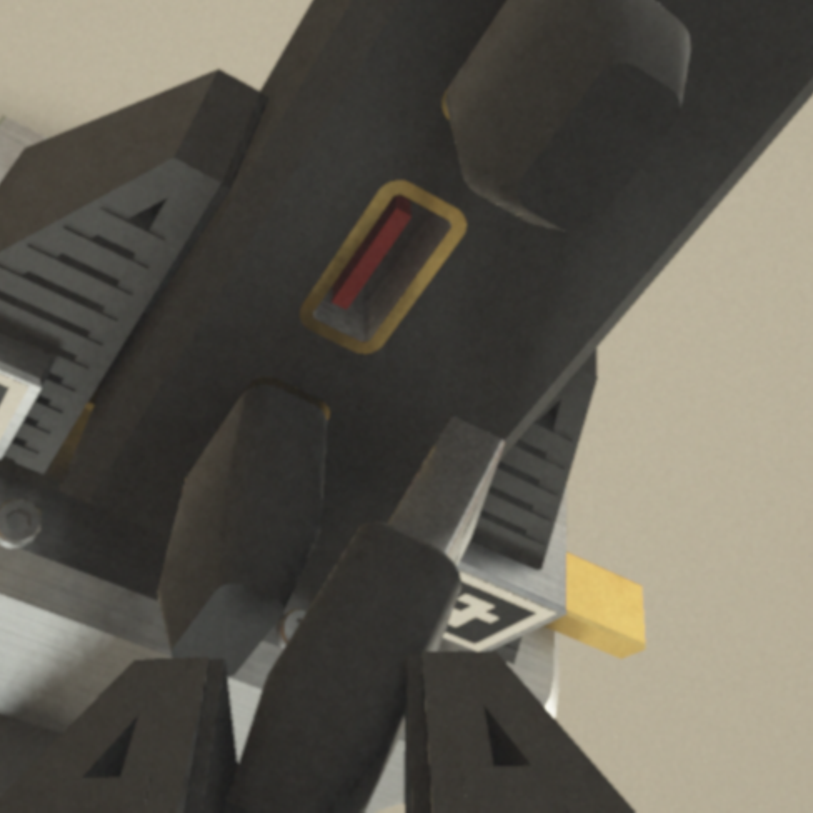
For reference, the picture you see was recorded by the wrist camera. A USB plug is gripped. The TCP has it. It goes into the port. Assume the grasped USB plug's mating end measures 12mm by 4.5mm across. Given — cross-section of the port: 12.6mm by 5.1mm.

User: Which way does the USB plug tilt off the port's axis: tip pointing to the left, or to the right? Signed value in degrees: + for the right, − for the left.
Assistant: 27
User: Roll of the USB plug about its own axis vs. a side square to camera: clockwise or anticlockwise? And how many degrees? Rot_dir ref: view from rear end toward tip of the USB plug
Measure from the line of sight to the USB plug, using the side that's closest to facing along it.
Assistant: anticlockwise, 7 deg
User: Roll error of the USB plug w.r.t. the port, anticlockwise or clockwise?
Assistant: anticlockwise
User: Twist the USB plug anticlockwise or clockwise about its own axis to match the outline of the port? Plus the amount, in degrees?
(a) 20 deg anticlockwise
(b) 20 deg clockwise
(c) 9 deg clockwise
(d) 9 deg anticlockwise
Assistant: b
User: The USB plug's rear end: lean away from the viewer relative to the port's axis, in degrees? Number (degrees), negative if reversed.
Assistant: 1
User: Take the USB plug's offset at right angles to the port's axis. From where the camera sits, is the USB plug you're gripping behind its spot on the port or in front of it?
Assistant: Behind
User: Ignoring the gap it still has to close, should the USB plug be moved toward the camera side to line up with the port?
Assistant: Yes
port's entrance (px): [381, 271]
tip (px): [462, 477]
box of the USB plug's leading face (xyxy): [422, 412, 506, 536]
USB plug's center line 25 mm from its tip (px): [303, 773]
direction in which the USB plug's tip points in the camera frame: [0.42, -0.45, 0.78]
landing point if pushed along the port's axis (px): [456, 433]
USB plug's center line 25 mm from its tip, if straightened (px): [506, 802]
